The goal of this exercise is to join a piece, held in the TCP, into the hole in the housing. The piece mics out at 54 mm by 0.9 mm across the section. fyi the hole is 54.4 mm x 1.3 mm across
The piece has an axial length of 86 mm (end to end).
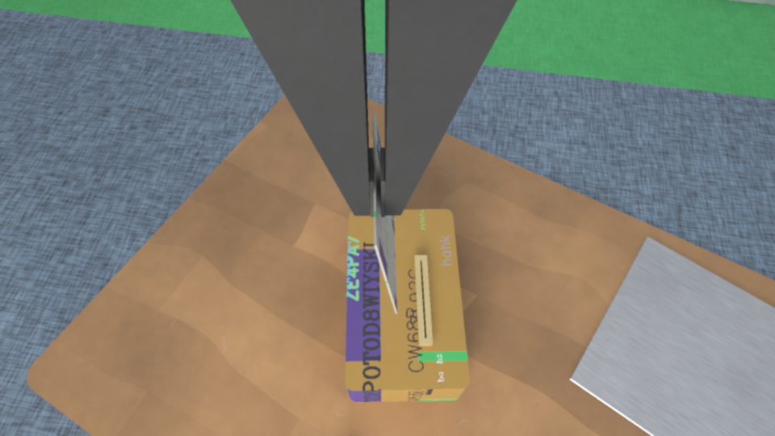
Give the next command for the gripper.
Swing the piece's rear end 5 deg right and 5 deg farther from the camera, pivoting on its leading end. Move the piece 0.0189 m right and 0.0139 m farther from the camera. Then guide it straight in.
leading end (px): x=394, y=261
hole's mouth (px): x=423, y=297
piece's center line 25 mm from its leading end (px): x=390, y=242
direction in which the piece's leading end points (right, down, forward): [0.09, 0.44, 0.89]
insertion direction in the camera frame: [-0.01, 0.50, 0.86]
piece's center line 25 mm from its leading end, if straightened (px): x=396, y=238
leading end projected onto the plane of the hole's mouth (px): x=391, y=313
